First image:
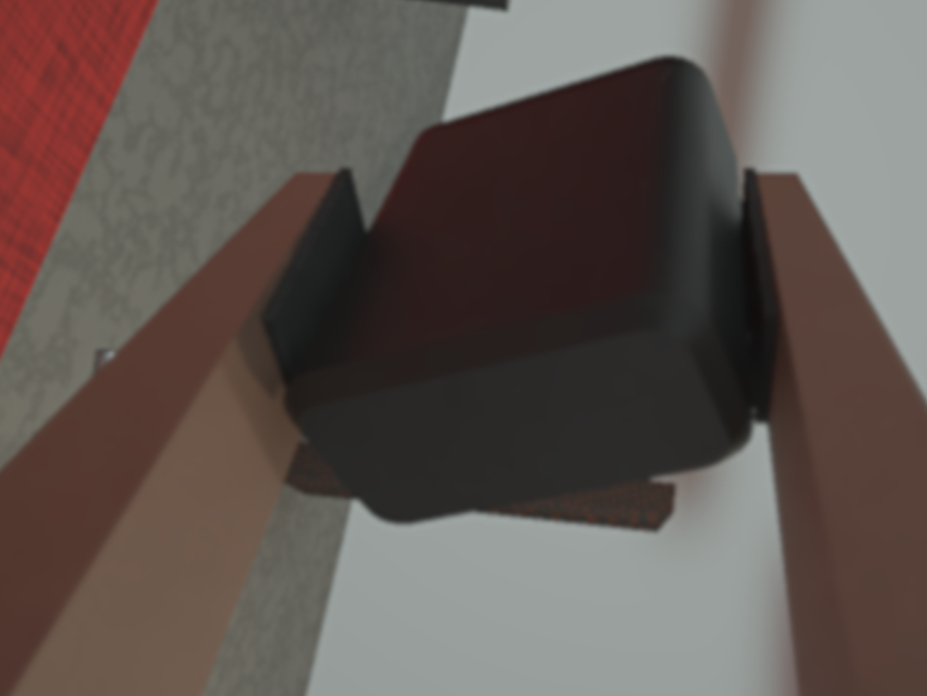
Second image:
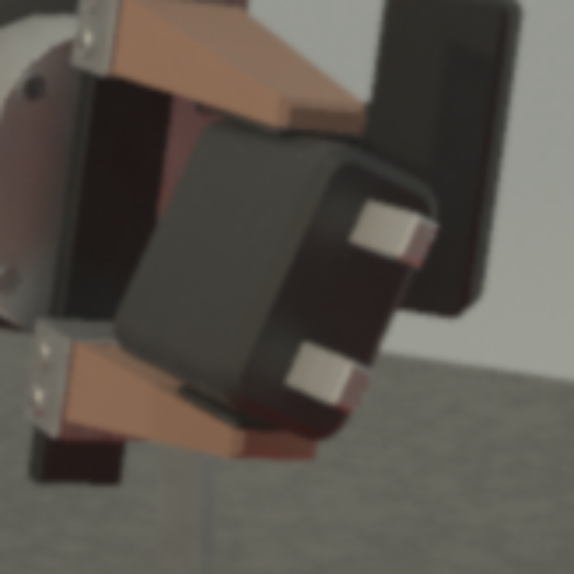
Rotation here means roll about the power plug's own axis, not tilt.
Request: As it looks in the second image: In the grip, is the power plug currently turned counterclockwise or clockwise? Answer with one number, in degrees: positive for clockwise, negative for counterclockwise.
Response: 19
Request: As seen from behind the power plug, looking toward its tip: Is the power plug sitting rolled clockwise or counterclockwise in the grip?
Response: counterclockwise
